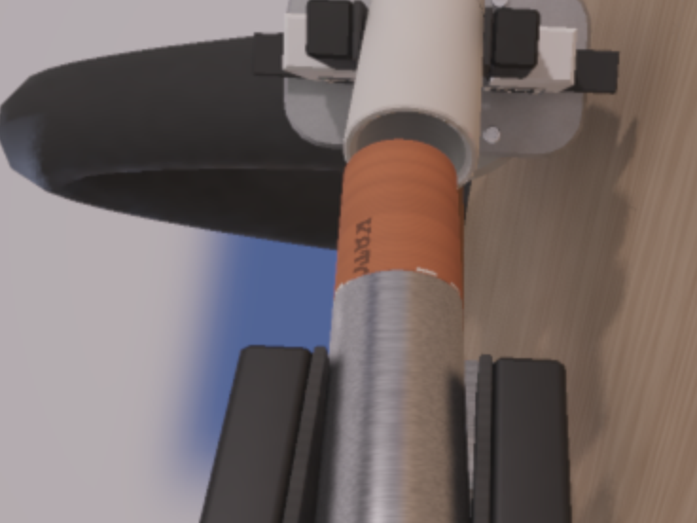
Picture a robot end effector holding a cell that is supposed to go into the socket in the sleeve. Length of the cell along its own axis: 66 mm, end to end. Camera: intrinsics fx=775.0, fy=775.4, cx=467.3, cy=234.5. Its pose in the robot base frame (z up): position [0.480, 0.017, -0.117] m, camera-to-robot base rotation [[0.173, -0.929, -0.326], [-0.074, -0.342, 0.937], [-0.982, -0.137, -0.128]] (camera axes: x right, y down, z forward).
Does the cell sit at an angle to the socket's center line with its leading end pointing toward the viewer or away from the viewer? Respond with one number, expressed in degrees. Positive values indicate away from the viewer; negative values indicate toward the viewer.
1
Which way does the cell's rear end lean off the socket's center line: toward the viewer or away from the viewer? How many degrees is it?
Toward, 1 deg
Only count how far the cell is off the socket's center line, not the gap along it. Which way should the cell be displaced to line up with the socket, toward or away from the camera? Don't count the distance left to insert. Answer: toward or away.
away
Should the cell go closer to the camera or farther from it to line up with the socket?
Farther
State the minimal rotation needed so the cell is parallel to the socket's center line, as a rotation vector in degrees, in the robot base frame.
[-4, 2, -1]
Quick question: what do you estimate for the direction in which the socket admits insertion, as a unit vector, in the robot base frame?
[0.53, 0.85, -0.01]
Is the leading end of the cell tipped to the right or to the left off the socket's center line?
Left
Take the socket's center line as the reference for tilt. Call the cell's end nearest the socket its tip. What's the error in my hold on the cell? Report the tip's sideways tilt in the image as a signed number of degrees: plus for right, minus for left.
-4°
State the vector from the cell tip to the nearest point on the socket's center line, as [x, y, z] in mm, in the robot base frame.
[-7.0, 4.4, -1.6]
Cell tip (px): [400, 178]
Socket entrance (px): [410, 156]
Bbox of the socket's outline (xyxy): [355, 115, 465, 192]
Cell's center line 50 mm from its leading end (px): [394, 479]
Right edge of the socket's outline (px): [465, 163]
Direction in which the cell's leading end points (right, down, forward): [-0.04, -0.78, 0.62]
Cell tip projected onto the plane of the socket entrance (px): [407, 122]
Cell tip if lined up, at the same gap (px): [404, 211]
